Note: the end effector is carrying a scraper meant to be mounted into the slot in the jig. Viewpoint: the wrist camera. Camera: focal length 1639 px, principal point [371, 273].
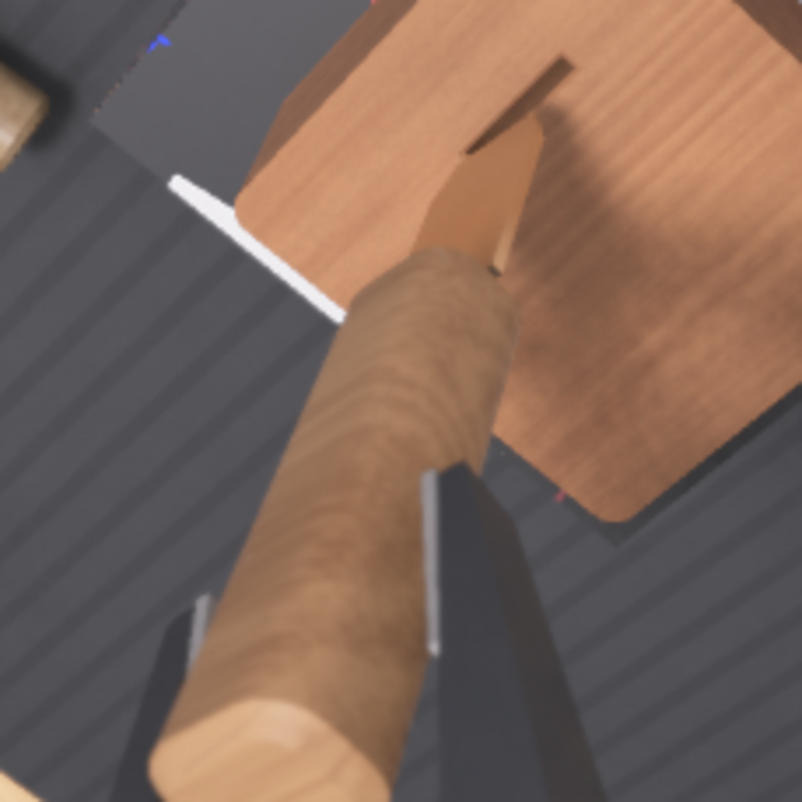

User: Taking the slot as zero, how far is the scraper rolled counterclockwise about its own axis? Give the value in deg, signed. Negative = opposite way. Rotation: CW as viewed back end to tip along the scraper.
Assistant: -7
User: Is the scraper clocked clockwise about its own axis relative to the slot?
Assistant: Yes
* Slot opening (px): [518, 112]
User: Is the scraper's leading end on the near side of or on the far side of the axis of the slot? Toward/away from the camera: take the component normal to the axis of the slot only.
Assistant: Far side
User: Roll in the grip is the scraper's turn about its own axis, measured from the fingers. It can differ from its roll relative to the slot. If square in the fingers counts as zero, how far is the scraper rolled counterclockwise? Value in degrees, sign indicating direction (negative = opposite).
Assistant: 8
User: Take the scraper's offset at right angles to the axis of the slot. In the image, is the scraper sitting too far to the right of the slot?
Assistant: No
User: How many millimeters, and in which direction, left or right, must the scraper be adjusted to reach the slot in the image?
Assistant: 2 mm, right
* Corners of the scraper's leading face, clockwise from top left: [457, 165], [533, 111], [537, 115], [461, 169]
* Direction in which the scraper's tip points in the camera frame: [0.23, -0.54, 0.81]
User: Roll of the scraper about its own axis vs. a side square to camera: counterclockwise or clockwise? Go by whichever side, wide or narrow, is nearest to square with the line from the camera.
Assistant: Clockwise
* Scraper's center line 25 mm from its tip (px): [460, 243]
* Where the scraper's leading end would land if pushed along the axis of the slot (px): [499, 127]
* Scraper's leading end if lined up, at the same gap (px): [516, 125]
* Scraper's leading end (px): [496, 140]
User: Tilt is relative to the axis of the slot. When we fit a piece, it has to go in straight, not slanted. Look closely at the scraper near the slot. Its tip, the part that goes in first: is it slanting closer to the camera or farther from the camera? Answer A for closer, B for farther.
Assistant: A
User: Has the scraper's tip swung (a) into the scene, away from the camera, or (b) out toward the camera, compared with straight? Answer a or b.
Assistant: b
